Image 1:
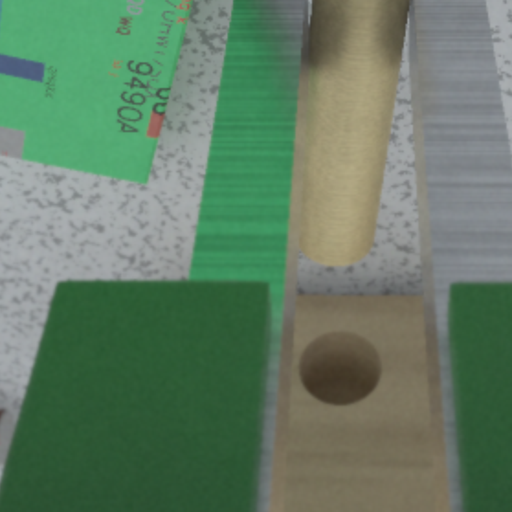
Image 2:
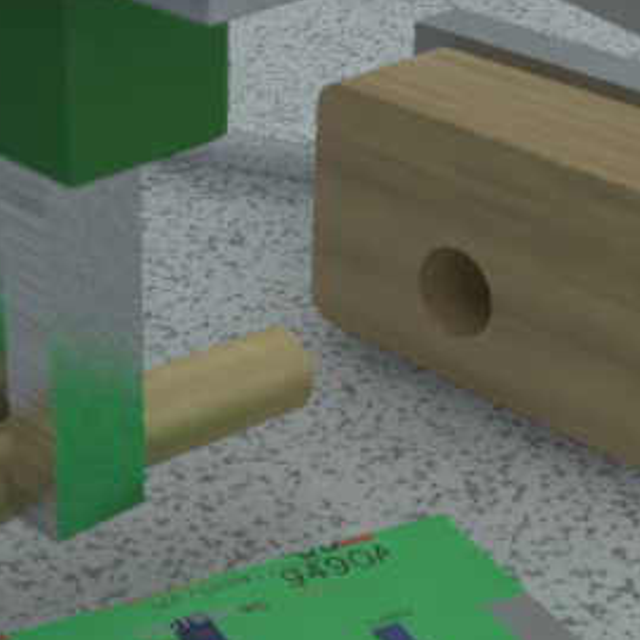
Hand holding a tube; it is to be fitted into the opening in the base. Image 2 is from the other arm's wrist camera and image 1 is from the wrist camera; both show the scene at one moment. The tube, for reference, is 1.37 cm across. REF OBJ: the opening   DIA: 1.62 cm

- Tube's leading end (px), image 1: (334, 233)
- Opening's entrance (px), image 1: (340, 367)
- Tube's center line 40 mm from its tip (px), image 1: (354, 55)
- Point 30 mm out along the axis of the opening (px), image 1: (338, 269)
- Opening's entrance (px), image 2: (454, 292)
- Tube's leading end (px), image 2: (284, 367)
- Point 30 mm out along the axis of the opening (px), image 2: (330, 349)
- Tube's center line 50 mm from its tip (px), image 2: (11, 469)
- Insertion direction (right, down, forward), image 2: [0.74, -0.29, 0.60]
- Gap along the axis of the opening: 40.8 mm
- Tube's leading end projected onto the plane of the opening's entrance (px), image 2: (456, 289)
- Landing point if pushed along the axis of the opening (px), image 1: (337, 371)

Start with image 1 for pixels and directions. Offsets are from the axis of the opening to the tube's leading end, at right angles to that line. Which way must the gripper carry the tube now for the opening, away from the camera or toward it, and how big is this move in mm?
Away from the camera, 0.9 mm.

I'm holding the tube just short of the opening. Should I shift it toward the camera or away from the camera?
I should shift it away from the camera.

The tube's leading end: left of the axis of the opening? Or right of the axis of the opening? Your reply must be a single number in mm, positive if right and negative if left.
-0.5

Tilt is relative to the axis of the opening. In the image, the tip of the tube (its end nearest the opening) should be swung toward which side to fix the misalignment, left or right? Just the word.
right

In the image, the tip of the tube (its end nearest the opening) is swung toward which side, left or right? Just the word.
left

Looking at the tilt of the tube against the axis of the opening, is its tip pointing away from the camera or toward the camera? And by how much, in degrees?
0 degrees

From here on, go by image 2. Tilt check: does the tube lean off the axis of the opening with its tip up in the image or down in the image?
Down
